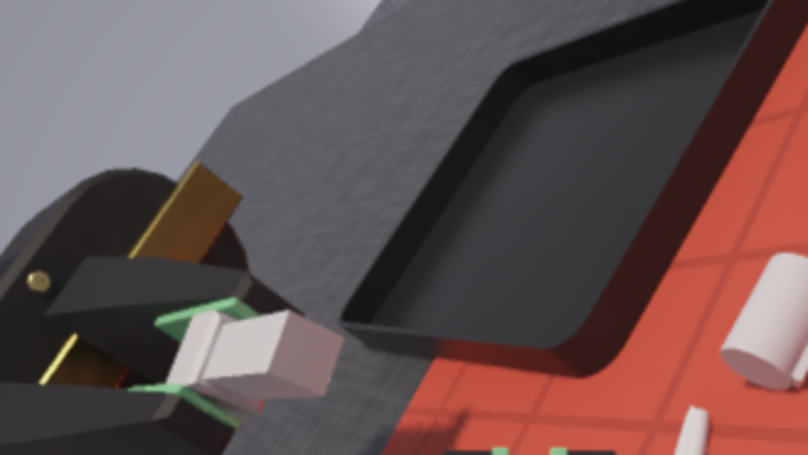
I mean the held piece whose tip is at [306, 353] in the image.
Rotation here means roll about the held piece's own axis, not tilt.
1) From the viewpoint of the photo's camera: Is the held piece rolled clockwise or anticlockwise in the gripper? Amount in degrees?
Anticlockwise, 10.9°
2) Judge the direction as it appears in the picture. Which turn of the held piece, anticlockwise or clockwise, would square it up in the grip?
Clockwise
